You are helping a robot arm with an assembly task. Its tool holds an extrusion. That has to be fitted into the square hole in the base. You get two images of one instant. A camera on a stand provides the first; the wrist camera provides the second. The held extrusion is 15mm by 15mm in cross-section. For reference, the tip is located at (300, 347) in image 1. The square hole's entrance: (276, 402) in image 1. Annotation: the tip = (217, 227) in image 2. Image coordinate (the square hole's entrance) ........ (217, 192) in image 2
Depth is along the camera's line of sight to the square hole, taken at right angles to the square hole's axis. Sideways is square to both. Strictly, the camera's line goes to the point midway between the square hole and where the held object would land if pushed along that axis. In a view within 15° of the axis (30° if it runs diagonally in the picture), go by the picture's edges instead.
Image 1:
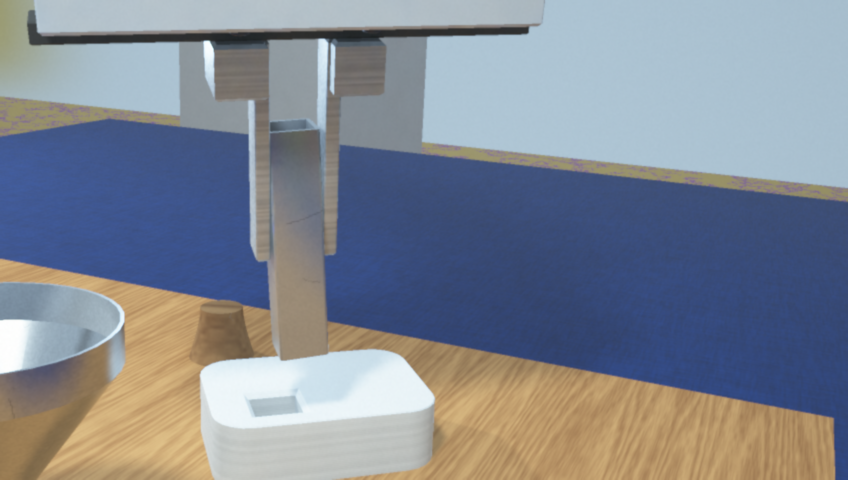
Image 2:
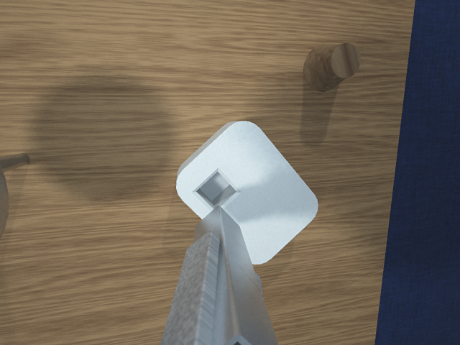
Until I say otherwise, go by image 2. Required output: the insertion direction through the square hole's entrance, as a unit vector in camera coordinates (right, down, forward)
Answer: [-0.19, -0.19, 0.96]

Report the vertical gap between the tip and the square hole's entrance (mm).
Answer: 22 mm

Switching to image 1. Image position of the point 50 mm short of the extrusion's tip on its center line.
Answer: (292, 193)

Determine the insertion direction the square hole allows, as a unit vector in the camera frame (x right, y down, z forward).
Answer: [-0.05, 0.97, 0.26]

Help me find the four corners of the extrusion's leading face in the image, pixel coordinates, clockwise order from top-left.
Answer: (271, 341), (318, 334), (329, 354), (280, 361)

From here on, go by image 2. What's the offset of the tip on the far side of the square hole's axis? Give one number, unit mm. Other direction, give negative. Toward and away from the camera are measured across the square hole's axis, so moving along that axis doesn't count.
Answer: +8

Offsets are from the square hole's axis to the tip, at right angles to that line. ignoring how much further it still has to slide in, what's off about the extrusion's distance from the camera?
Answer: it's too far

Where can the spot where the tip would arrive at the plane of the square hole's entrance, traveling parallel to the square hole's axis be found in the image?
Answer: (211, 210)

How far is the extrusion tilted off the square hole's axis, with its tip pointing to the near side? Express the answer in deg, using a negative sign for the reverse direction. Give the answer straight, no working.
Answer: -3

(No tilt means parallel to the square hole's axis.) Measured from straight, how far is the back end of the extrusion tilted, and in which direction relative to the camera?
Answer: 3°, toward the camera

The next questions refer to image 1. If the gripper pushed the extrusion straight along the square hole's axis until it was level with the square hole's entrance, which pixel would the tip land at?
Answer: (298, 412)

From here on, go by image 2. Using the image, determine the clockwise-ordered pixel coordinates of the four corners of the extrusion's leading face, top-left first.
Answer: (193, 226), (218, 204), (241, 227), (216, 249)

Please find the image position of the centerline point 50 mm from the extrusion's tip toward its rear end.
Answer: (225, 304)

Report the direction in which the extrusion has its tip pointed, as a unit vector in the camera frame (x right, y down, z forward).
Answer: [-0.09, -0.18, 0.98]

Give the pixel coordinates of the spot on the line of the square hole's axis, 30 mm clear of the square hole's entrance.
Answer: (227, 211)

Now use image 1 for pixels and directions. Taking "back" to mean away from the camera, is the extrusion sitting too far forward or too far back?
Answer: too far forward
